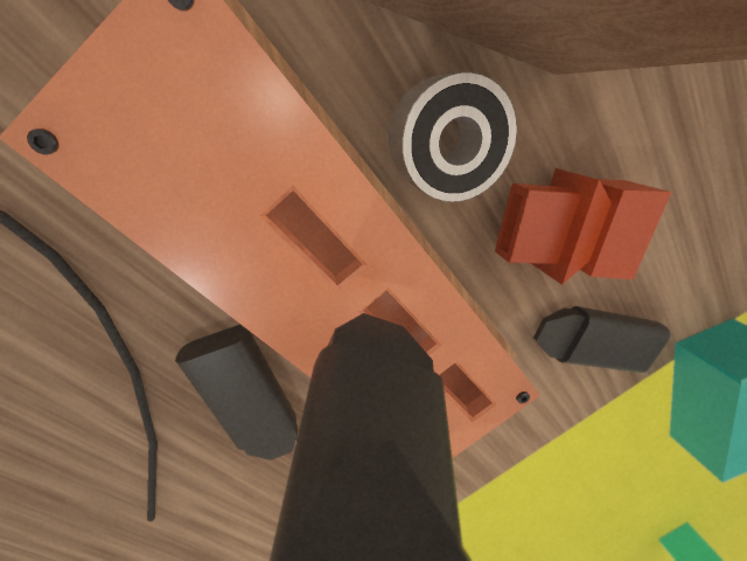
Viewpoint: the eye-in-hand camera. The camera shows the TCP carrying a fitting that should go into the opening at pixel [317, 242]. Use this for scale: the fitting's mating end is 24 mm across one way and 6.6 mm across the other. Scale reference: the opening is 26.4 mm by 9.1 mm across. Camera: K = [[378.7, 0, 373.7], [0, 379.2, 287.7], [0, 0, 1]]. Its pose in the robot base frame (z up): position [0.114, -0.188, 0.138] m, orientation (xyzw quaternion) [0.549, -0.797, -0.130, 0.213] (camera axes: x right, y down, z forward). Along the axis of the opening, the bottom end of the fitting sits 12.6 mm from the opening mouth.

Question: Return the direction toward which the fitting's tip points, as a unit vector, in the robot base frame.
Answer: [0.10, -0.29, -0.95]
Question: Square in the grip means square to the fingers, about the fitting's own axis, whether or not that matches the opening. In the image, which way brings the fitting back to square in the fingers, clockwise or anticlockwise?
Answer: anticlockwise
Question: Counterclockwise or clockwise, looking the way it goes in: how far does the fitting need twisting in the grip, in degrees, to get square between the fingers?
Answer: counterclockwise, 22 degrees
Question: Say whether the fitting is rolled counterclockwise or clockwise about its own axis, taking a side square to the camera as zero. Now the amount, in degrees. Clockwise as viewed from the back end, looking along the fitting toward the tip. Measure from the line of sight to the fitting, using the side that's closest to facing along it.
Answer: clockwise, 20 degrees
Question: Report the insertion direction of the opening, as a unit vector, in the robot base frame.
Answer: [0.00, 0.00, -1.00]
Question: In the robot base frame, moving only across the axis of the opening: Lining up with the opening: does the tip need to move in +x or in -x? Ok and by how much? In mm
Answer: +x, 22 mm
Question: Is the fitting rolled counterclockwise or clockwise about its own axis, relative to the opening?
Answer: counterclockwise
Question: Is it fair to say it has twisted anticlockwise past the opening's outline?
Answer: Yes
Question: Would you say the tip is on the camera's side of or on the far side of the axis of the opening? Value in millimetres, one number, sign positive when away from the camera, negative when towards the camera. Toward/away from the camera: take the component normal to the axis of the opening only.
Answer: 21
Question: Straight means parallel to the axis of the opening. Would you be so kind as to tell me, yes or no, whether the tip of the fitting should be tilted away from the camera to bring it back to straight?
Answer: Yes
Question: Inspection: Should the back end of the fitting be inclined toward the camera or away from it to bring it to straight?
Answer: The back end should be inclined 7° toward the camera.
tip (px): (381, 323)
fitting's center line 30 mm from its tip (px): (375, 431)
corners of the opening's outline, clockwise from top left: (265, 216), (293, 191), (363, 266), (338, 287)
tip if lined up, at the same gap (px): (320, 261)
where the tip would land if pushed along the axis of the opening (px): (371, 300)
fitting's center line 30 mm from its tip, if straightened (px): (416, 409)
